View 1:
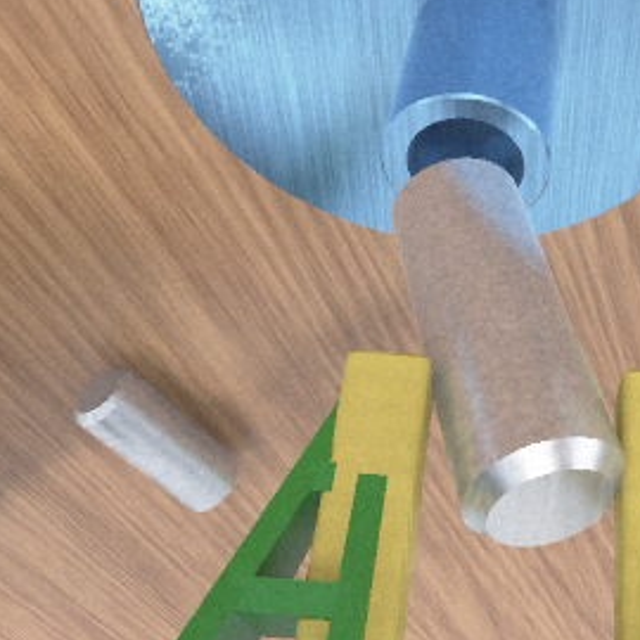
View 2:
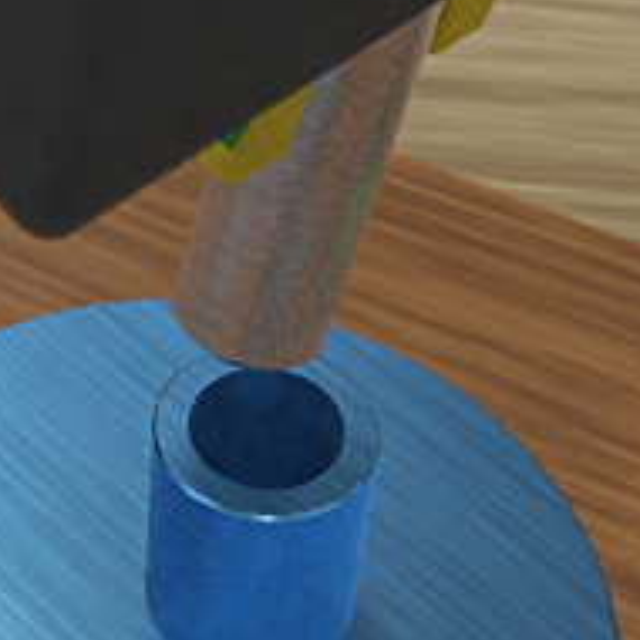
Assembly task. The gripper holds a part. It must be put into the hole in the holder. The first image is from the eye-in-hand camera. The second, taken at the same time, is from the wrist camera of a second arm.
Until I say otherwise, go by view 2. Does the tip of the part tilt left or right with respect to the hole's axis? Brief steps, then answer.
Tip at [243, 335]
20 mm back along its center line: [301, 153]
If it were straight, that would be at [257, 180]
The difference has a component of 42.1 px right
At about 11.48 px/mm, that's 42.1 / 11.48 = 3.7 mm
Its rear end leans asin(3.7 / 20) = 11° that way, so its tip points left
Final answer: Left
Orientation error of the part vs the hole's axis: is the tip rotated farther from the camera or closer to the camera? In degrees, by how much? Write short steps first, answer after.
If it were straight, the part would be seen about 42° from end-on
It's seen about 58° from end-on
Its rear end leans 58 - 42 = 16° farther from the camera, so its tip points closer to the camera
Final answer: Closer, 16°
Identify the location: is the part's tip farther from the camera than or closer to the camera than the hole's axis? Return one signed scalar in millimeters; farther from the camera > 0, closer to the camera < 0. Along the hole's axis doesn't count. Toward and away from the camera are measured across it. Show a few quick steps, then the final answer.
View 2: tip at [243, 335], hole at [266, 427]
View 1: tip at [453, 199], hole at [465, 165]
Let g be the gap along the axis, d the offset away from view 2's camera, and s the offset to the right in view 2
s ≈ -3.0 mm
In view 2 it looks 8.3 mm out along the axis: 0.64 g + 0.77 d + 0.01 s = 8.3
In view 1 it looks 4.2 mm out along the axis: 0.66 g - 0.56 d + 0.51 s = 4.2
Solving: g = 10.5 mm, d = 2.1 mm
Final answer: 2.1
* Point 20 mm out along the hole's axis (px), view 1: [446, 281]
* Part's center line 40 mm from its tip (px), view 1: [548, 501]
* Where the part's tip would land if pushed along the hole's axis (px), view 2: [237, 407]
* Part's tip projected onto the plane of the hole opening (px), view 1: [462, 142]
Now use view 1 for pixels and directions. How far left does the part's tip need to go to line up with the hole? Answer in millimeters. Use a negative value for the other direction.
-0.8
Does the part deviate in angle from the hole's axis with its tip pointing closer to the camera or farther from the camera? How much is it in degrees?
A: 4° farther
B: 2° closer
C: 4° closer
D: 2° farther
A
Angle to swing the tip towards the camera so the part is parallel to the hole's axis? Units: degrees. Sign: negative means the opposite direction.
4
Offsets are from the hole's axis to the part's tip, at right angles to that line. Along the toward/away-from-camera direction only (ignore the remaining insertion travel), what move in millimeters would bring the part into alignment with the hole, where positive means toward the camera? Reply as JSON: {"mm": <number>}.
{"mm": -3.5}
